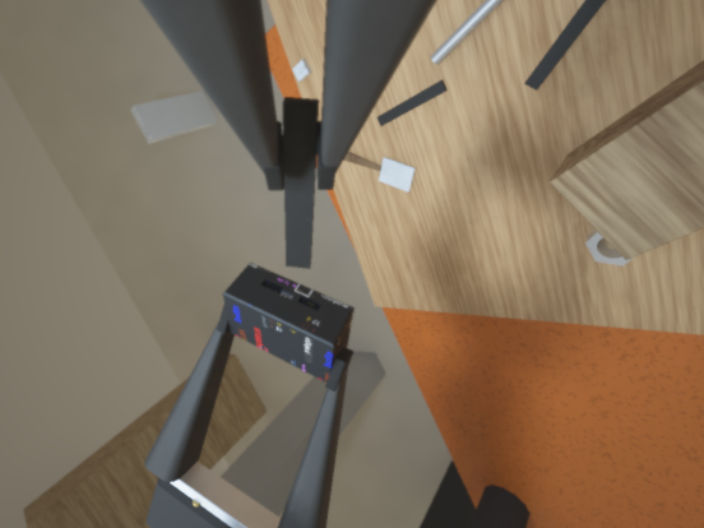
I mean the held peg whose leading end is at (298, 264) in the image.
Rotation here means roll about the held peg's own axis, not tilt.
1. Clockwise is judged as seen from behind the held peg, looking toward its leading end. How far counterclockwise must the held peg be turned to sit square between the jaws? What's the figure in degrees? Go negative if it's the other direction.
8
